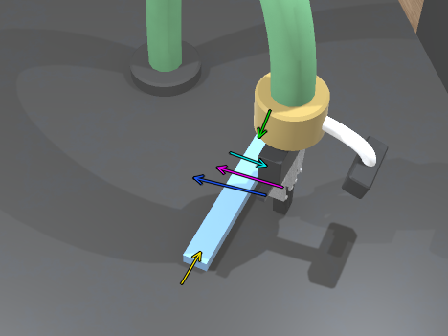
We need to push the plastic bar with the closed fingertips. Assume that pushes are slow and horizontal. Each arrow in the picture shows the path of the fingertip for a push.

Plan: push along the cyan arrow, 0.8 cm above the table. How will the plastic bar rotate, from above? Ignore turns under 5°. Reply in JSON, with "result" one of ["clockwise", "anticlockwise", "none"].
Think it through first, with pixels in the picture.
The push goes from [230, 152] to [265, 165].
In the picture, it goes mostly right.
The center of mass is at [237, 190].
The push's line passes above the center of mass.
Pushing right, above the center of mass, turns it clockwise.
Answer: {"result": "clockwise"}
